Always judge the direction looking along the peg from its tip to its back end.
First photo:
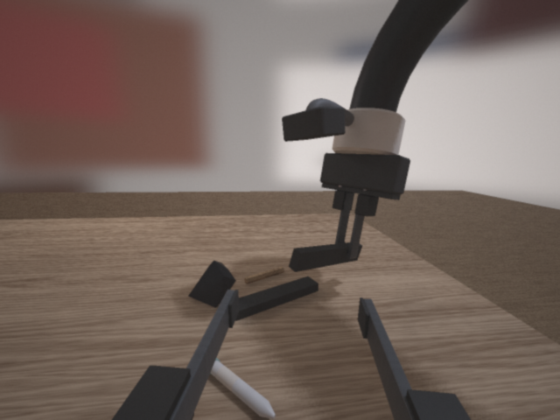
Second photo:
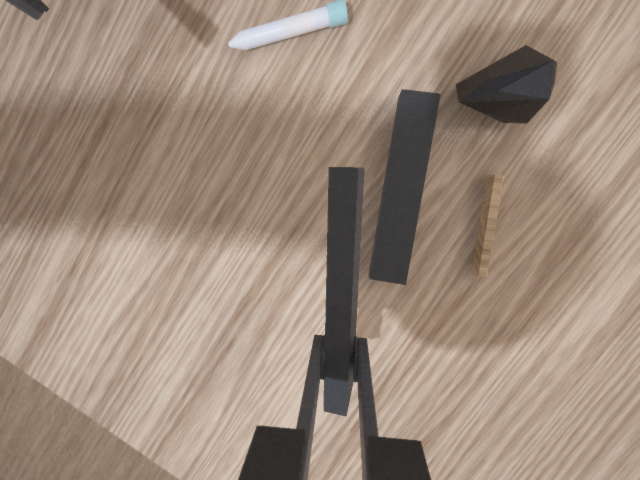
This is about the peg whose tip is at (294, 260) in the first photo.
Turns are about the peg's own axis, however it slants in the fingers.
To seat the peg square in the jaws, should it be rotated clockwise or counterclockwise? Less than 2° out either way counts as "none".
Counterclockwise

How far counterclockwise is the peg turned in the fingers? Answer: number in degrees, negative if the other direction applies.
-9
